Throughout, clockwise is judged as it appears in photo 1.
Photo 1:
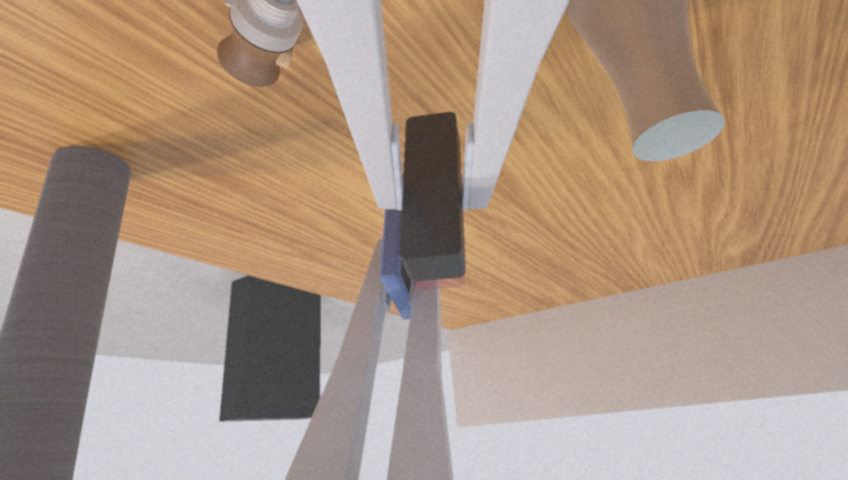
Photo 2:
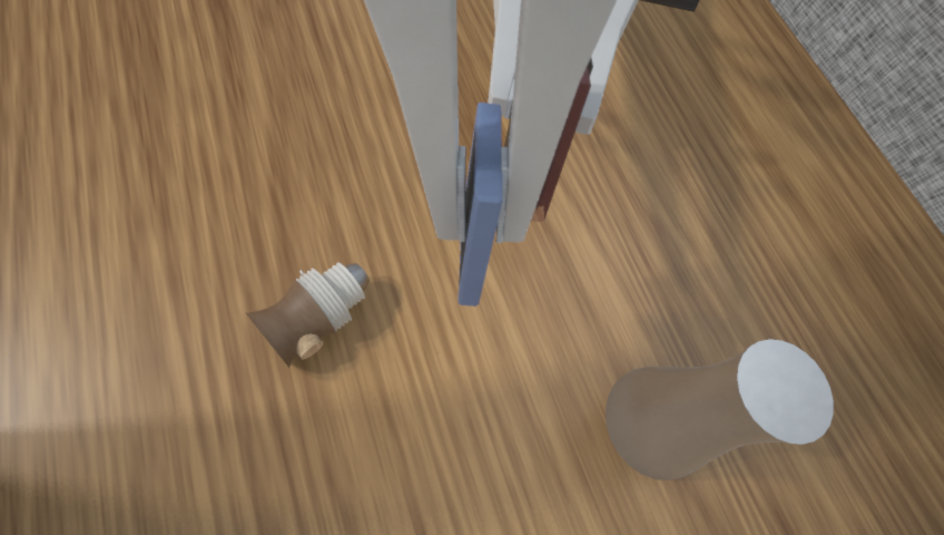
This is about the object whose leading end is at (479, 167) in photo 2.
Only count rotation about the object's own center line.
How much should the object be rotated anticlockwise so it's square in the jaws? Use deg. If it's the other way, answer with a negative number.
-6
